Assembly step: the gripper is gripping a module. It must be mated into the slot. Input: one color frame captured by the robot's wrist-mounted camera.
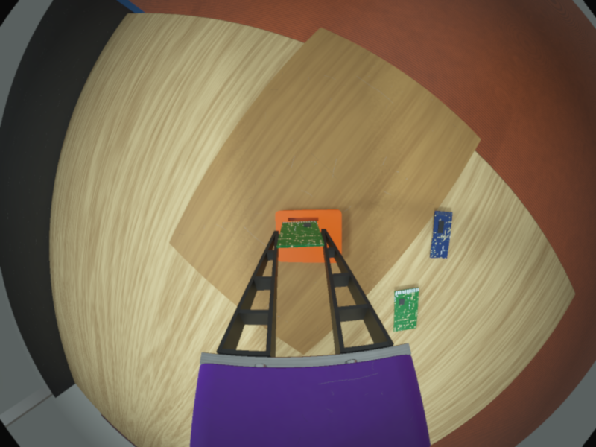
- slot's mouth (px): [302, 219]
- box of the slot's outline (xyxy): [287, 217, 318, 221]
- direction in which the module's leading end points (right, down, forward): [-0.02, -0.27, 0.96]
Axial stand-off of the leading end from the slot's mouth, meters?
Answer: Can't tell exactly when looking along the axis: roughly 0.0280 to 0.0500 m. A side view would help.
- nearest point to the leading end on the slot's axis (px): [296, 223]
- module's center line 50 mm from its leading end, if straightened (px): [284, 232]
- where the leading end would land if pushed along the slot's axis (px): [305, 218]
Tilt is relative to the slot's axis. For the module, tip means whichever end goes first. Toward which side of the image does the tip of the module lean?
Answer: Left
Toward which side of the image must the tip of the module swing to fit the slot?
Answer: Right
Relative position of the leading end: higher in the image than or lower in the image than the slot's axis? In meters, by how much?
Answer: higher, 0.0009 m
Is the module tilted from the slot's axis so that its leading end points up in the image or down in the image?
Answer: up
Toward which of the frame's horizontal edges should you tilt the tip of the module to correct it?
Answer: Toward the bottom edge
